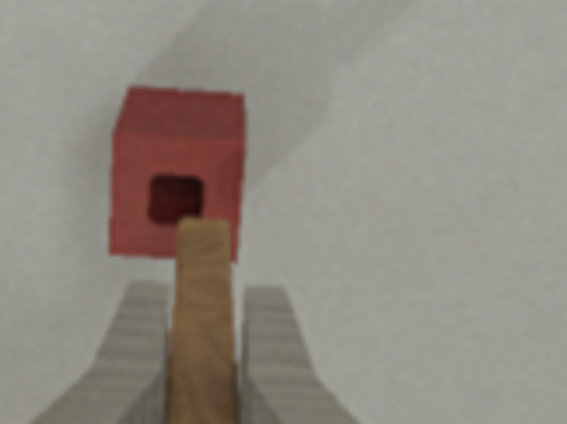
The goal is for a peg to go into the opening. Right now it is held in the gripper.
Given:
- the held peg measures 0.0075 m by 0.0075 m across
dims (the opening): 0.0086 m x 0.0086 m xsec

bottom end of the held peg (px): (203, 242)
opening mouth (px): (176, 200)
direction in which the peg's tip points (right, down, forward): [-0.02, -0.30, 0.96]
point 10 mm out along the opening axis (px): (172, 227)
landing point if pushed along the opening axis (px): (204, 218)
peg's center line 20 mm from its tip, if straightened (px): (199, 307)
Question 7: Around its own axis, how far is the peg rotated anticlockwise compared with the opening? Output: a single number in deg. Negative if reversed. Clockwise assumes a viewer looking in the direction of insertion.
1
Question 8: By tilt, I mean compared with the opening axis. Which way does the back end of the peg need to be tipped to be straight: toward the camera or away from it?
The back end needs to be tipped away from the camera.
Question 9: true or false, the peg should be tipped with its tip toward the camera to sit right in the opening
true
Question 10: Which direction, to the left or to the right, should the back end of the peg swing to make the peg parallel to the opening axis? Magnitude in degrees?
left, 1°
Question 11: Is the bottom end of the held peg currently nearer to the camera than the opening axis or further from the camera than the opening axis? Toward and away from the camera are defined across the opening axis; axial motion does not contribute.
further
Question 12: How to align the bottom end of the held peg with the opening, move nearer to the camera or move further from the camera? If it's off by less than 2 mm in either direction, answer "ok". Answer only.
nearer
